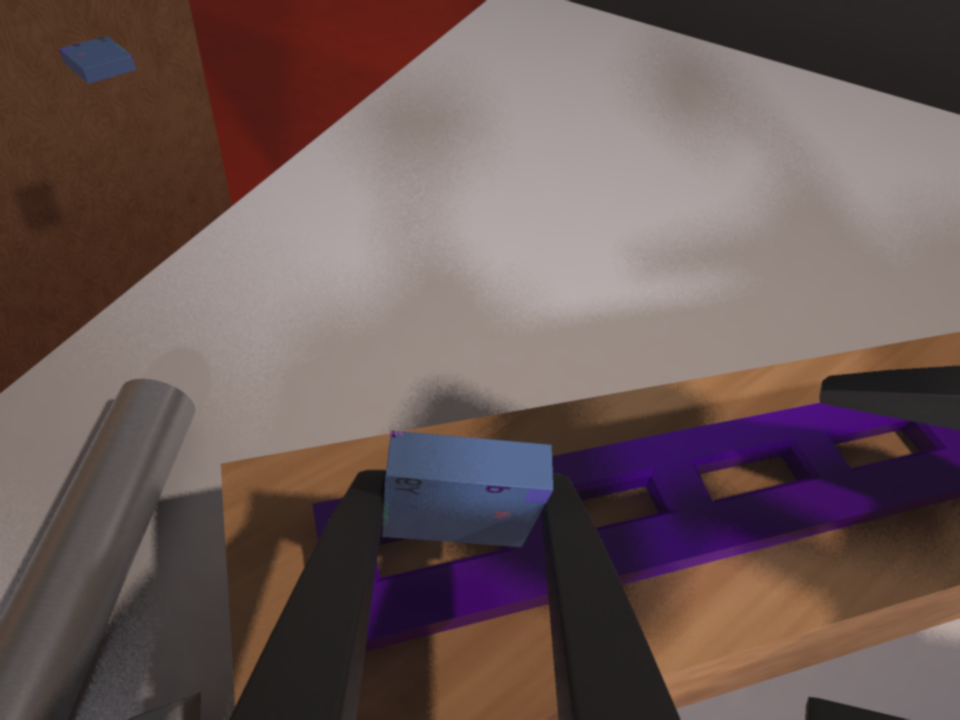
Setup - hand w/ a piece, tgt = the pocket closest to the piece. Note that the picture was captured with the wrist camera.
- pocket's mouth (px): (440, 539)
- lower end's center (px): (453, 521)
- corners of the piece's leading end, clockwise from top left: (387, 496), (520, 507), (521, 547), (382, 536)
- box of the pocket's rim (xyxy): [371, 507, 507, 575]
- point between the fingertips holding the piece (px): (463, 478)
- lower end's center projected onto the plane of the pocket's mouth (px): (447, 559)
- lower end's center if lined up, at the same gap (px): (445, 500)
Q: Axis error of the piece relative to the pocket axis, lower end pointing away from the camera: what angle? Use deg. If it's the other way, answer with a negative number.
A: +6
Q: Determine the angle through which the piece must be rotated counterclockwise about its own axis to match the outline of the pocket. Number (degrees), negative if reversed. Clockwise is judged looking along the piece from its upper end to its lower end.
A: +17
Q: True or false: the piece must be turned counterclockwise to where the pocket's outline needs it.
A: True
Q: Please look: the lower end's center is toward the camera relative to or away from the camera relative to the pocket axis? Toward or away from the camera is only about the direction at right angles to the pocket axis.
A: toward
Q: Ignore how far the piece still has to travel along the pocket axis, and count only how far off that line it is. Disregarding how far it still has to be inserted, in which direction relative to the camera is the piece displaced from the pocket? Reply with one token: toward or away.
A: toward
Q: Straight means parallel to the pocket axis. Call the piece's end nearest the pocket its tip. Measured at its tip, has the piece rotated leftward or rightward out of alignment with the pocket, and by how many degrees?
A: Leftward, 2°
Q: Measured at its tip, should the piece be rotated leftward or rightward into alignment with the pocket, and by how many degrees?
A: Rightward, 2°
